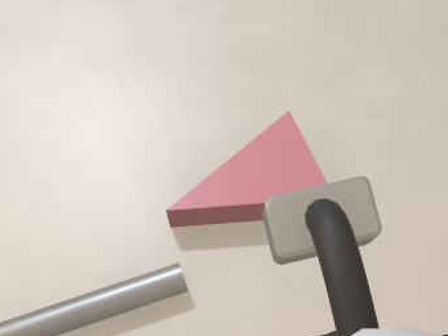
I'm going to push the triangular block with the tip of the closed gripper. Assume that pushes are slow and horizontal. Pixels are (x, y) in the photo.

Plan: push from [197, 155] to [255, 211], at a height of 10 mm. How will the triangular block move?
It slides, and turns counterclockwise by about 55° (seen from above).
